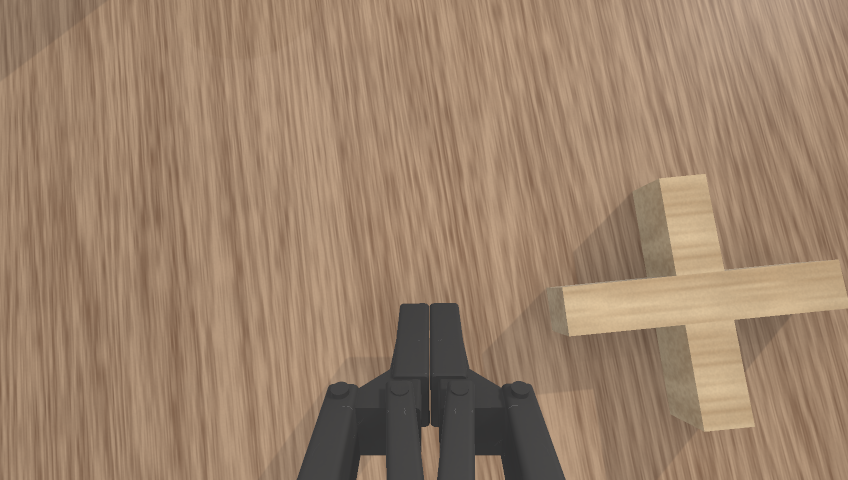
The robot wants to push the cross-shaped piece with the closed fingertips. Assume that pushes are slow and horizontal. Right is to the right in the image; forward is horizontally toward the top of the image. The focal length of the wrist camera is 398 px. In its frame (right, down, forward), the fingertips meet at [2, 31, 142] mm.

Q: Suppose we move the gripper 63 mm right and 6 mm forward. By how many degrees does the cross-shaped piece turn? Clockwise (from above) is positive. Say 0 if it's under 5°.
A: 0

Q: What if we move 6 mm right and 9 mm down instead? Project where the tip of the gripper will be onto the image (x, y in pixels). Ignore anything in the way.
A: [444, 323]

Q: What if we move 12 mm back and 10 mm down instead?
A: [429, 355]
